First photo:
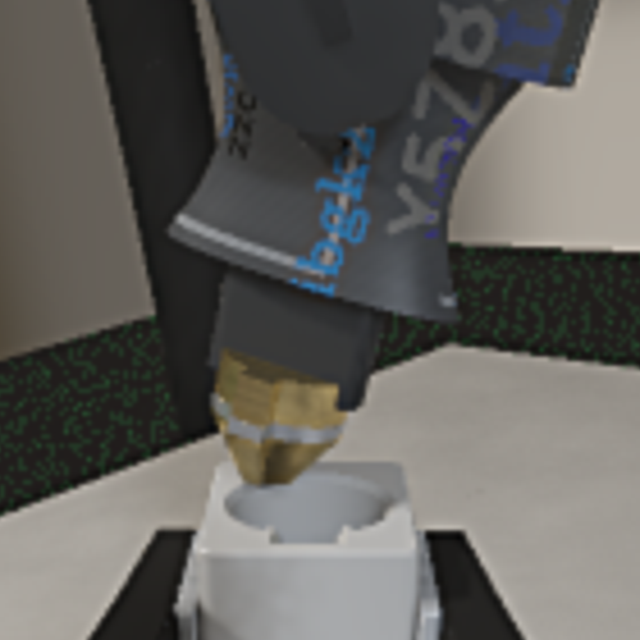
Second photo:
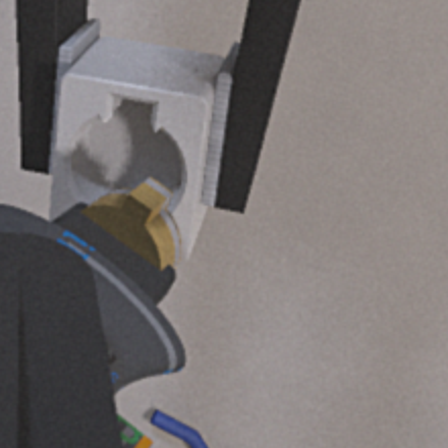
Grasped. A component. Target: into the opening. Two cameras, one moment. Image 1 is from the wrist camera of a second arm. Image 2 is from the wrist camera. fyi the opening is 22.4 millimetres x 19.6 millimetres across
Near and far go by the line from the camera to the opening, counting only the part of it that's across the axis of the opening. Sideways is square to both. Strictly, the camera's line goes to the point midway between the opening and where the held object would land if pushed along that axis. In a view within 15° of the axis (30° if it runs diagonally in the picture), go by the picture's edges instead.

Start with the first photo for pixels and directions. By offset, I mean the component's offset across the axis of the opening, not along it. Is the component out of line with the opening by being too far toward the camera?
No

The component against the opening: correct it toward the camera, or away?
toward the camera

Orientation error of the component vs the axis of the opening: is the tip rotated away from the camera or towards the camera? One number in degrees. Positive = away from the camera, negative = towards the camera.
+2

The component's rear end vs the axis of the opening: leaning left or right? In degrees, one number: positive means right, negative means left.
+13

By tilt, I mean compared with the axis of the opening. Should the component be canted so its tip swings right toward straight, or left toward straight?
Right

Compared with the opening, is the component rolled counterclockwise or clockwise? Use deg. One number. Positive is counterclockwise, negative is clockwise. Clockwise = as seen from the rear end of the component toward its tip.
-20

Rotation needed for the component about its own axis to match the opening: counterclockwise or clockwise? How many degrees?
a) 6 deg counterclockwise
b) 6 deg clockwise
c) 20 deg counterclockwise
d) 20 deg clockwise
c
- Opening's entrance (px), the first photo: (309, 501)
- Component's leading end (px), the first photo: (265, 472)
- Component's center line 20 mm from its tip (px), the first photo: (298, 324)
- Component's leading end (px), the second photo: (151, 222)
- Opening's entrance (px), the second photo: (124, 170)
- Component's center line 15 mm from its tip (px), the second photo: (112, 256)
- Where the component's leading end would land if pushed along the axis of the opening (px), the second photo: (153, 219)
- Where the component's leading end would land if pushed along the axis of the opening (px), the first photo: (265, 479)
